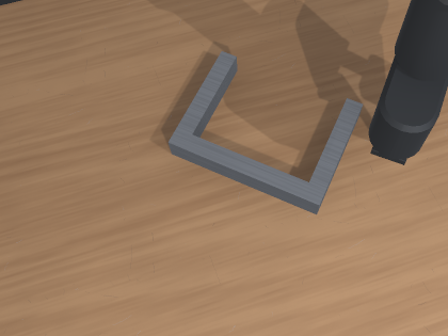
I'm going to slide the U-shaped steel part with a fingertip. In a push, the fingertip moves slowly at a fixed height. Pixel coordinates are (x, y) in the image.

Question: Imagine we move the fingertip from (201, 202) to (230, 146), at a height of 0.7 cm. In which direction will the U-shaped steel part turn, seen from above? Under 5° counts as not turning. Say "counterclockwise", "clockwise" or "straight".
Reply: clockwise
